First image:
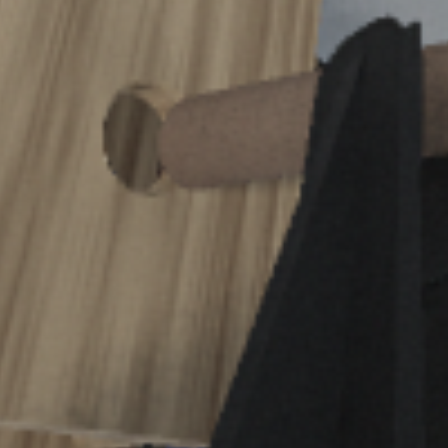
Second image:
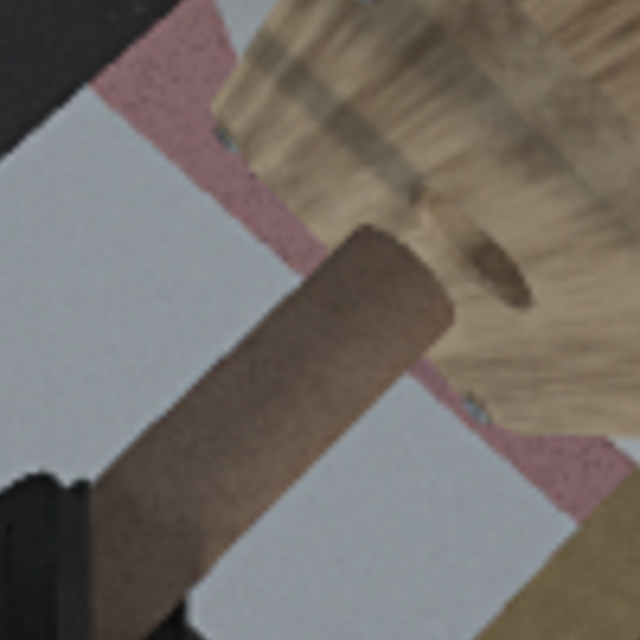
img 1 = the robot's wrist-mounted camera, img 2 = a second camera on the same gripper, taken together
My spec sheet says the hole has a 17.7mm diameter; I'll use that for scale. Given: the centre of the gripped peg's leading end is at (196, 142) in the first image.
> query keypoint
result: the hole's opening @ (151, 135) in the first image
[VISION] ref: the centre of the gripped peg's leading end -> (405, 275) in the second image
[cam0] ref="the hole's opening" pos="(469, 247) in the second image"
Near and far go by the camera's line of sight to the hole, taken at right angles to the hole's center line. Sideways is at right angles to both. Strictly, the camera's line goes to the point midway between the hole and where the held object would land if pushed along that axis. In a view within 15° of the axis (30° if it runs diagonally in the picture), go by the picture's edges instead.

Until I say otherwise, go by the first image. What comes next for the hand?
Swing the gripped peg's back end 5 deg toward the top of the picture and 2 deg to the far side, pivoting on its tip. Shift the gripped peg 3 mm toward the top of the picture and 2 mm to the near side. Then push it straight in.

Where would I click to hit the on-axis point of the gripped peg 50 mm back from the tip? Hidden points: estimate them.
(415, 102)

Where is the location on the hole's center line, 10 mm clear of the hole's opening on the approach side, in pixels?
(189, 122)

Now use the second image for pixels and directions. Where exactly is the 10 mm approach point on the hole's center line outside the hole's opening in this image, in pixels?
(409, 307)

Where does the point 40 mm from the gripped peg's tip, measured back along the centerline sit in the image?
(148, 527)

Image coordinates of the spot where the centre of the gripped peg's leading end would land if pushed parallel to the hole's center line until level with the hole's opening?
(456, 225)

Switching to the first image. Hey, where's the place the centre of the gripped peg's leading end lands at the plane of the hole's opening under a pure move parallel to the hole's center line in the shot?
(164, 153)
